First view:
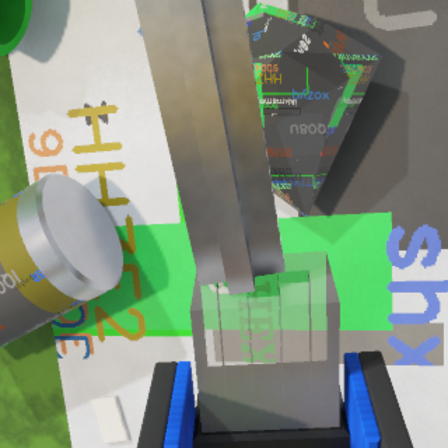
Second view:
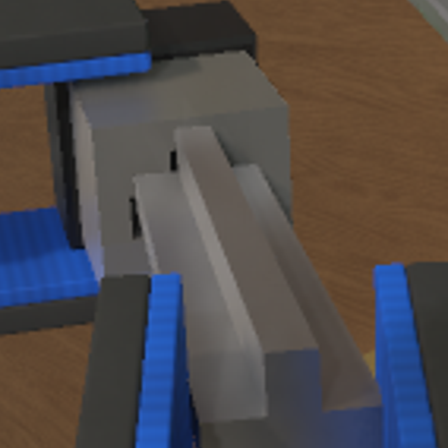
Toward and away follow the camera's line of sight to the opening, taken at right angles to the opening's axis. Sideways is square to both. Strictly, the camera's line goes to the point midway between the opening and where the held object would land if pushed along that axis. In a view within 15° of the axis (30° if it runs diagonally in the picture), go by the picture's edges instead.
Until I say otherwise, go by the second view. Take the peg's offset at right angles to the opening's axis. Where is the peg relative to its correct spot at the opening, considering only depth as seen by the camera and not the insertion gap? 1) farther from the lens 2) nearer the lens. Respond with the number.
2
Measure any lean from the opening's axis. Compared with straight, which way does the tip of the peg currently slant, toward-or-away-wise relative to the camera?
Away from the camera
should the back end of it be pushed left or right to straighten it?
right
